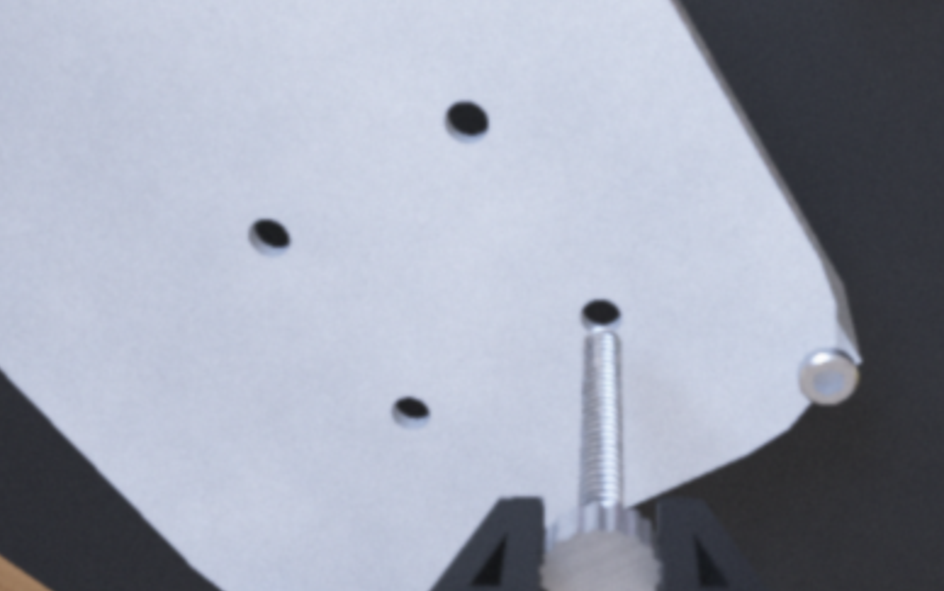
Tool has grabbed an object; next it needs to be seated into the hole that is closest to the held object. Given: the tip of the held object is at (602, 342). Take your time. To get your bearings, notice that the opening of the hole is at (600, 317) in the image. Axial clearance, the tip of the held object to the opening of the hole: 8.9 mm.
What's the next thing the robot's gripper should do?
Swing the object's tail end 4° left and 3° towards the camera, pivoting on its tip. Shift the object 2 mm away from the camera. Then guide it straight in.

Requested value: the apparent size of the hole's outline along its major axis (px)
42 px

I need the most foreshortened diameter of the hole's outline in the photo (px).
36 px

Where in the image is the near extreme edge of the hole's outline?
(603, 299)

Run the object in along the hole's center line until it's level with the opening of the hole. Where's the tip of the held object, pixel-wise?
(607, 300)

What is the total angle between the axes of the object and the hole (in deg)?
5°
